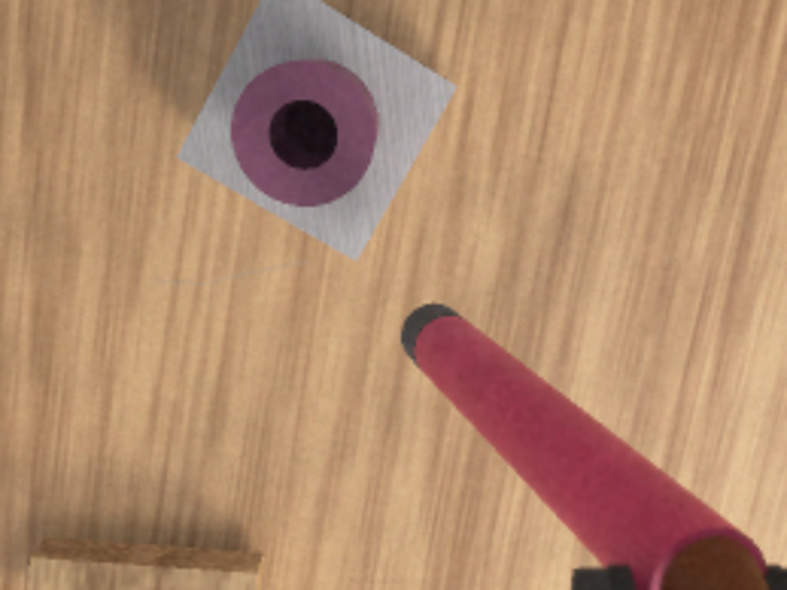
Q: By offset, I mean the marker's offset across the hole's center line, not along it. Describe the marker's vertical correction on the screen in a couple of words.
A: Move it up

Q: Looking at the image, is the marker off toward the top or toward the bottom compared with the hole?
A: It's off toward the bottom of the image.

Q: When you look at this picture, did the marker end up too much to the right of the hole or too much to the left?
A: right

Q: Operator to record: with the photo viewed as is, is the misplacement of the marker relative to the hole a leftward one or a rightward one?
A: Rightward

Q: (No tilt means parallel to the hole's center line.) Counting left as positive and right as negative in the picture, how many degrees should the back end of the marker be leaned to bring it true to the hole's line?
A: 10.5°

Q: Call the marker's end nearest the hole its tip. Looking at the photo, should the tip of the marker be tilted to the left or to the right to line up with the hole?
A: To the right.

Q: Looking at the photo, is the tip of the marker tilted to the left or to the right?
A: To the left.
